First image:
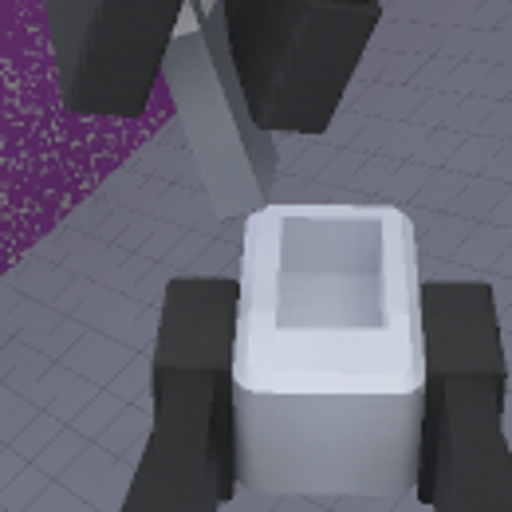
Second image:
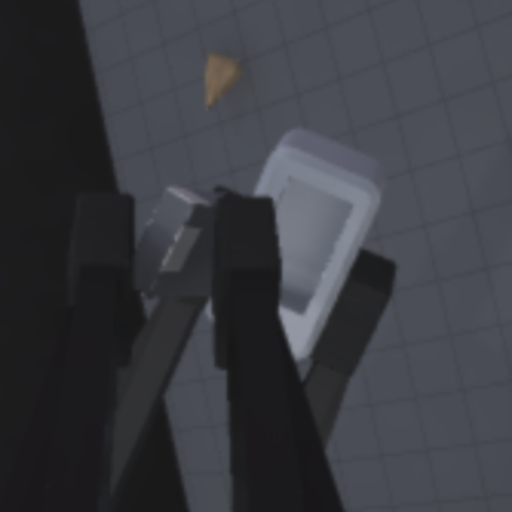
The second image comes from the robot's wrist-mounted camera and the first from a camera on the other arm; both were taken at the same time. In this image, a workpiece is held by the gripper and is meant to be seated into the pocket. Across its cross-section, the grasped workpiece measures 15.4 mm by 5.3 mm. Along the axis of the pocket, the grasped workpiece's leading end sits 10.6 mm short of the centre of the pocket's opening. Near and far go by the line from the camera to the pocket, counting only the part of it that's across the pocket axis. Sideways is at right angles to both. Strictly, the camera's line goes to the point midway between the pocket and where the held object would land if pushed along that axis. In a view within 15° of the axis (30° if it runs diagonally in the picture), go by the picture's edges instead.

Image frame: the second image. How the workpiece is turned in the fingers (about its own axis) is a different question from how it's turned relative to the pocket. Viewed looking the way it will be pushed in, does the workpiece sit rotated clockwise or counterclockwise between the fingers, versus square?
clockwise
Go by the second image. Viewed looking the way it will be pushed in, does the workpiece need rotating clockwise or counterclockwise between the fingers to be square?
counterclockwise
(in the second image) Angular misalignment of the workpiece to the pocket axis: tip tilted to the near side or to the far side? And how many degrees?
far side, 9.0°
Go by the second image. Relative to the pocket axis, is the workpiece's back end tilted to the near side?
yes
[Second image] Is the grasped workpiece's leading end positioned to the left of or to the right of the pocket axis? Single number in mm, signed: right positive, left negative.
-9.0
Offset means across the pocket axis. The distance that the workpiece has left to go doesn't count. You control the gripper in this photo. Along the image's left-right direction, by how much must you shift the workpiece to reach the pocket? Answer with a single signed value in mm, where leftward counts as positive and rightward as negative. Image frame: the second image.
-9.0 mm
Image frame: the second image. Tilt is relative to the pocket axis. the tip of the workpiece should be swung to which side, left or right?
left
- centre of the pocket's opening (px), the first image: (331, 270)
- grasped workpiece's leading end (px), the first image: (251, 190)
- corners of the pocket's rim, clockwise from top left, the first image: (281, 217), (381, 218), (387, 329), (275, 327)
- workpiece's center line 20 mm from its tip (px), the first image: (189, 23)
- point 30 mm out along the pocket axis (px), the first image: (336, 31)
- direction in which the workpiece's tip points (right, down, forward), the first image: [0.33, 0.91, 0.24]
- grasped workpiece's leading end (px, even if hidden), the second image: (235, 245)
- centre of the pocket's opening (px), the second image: (296, 247)
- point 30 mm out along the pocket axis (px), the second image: (264, 310)
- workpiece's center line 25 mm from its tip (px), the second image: (160, 242)
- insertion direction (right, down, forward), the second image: [0.28, -0.11, 0.95]
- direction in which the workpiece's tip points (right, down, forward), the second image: [0.50, 0.19, 0.85]
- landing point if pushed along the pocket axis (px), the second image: (248, 226)
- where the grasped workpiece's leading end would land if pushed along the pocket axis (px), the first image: (252, 269)
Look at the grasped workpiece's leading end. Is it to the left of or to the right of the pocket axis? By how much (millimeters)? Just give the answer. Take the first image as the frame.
left, 9.1 mm
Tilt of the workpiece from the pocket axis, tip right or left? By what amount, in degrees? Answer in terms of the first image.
right, 19.2°
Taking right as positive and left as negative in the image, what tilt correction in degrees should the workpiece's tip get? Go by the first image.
-19.2°
